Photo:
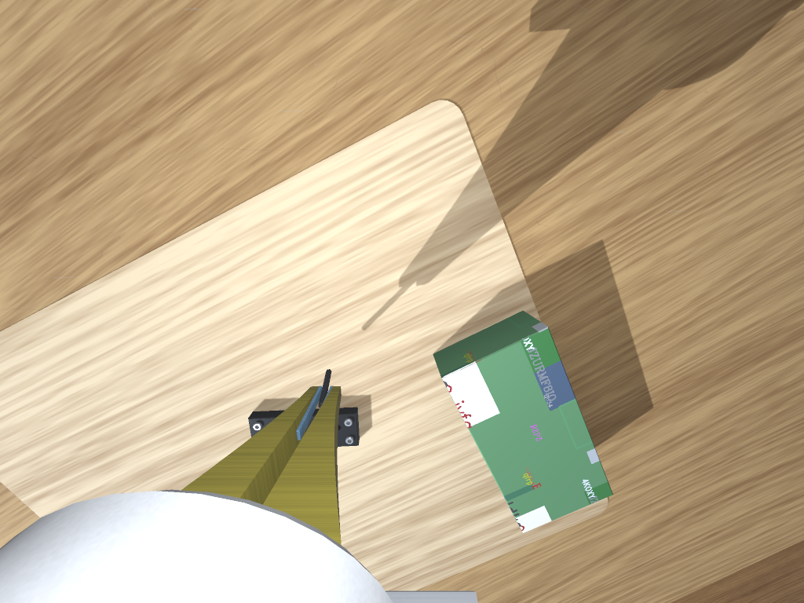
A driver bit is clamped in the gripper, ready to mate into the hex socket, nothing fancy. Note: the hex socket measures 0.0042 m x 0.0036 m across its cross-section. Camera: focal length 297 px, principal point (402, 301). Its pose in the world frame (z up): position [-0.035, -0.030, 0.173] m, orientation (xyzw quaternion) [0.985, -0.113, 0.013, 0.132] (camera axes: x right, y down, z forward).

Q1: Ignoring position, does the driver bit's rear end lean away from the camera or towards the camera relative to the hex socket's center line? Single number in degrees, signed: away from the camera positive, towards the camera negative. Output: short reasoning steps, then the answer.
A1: Tip at (328, 371)
30 mm back along its center line: (322, 400)
If it were straight, that would be at (317, 401)
The difference has a component of 1.7 px towards the camera
At about 1.83 px/mm, that's 1.7 / 1.83 = 0.9 mm
Its rear end leans asin(0.9 / 30) = 2° that way, so its tip points away from the camera
So: -2

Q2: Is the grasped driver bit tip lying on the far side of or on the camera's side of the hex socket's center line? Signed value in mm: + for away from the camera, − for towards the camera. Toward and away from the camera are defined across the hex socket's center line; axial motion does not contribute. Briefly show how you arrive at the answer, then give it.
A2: Tip at (328, 371), hex socket at (338, 427)
Gap along the axis ≈ 8.0 mm
Pushed straight in, it lands at (331, 364)
Its miss has a component of 59.6 px towards the camera
Scale that way ≈ 1.42 px/mm
Offset = 59.6 / 1.42 = 42.0 mm
So: -42.0

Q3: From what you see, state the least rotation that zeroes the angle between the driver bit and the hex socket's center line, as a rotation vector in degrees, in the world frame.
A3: [-1, -5, 0]

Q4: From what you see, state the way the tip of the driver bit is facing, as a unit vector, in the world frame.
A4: [-0.08, 0.01, -1.00]

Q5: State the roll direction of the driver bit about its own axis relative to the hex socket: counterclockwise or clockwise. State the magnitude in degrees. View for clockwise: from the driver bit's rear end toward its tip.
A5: Unclear from this view: probably between 33° clockwise and 20° counterclockwise. I'd look again from closer, or from another side.

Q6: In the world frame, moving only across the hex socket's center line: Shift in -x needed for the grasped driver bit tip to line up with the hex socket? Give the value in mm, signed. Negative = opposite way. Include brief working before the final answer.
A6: Move right ≈ 15.0 mm, along [0.86, -0.50, 0.00]
Move away from the camera ≈ 42.0 mm, along [-0.50, -0.86, 0.00]
x: 15.0 × 0.86 + 42.0 × -0.5 = -8.1 mm
So: 8.1

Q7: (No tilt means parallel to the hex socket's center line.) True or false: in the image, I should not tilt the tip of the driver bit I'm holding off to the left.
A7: True

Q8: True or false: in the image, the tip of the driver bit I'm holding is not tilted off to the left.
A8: False

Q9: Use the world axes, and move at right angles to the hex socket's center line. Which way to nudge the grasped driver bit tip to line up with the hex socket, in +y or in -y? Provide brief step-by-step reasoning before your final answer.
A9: Move right ≈ 15.0 mm, along [0.86, -0.50, 0.00]
Move away from the camera ≈ 42.0 mm, along [-0.50, -0.86, 0.00]
y: 15.0 × -0.5 + 42.0 × -0.86 = -43.6 mm
So: -y
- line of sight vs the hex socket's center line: 39°
